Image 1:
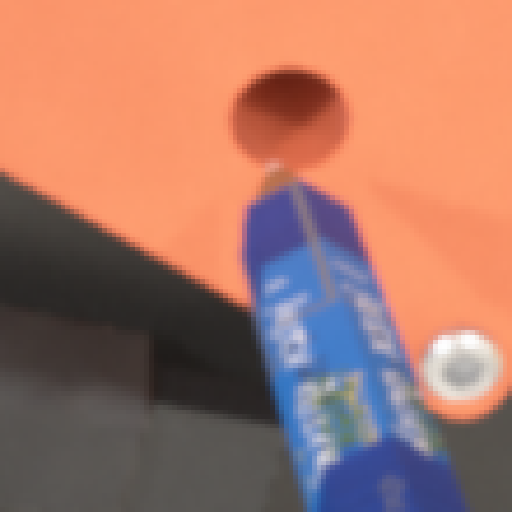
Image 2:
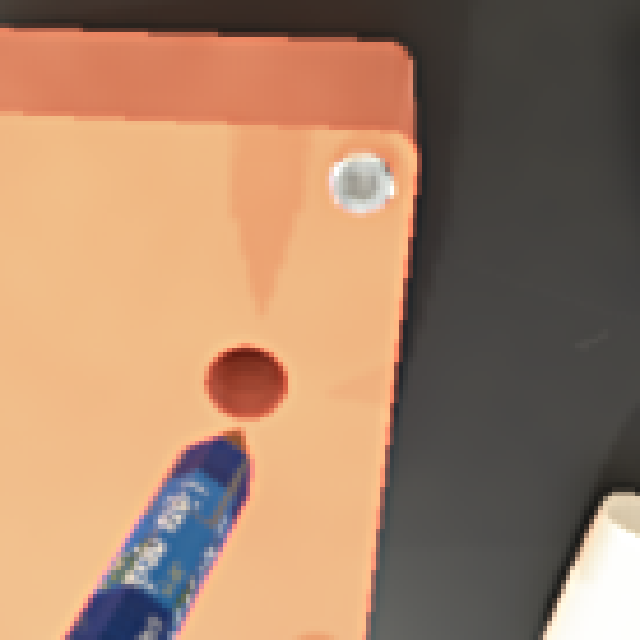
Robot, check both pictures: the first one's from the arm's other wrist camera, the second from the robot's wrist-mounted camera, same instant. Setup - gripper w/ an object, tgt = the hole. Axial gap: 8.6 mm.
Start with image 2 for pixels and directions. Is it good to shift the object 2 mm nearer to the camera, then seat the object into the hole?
Not yet. Tilt the object's rear end 8.8 degrees to the right, pivoting on its leading end. Then make that move, and slide it straight in.
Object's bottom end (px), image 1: (273, 167)
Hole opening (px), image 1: (289, 120)
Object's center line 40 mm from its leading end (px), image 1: (370, 463)
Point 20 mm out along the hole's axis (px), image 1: (301, 268)
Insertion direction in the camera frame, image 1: [-0.07, -0.55, 0.83]
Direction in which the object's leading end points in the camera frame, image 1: [-0.18, -0.45, 0.87]
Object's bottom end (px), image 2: (239, 431)
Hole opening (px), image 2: (246, 383)
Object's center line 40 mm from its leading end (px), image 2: (140, 603)
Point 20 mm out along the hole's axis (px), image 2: (232, 462)
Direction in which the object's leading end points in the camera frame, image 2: [0.39, -0.39, 0.83]
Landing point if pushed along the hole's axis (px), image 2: (245, 398)
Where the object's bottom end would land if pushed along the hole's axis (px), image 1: (269, 108)
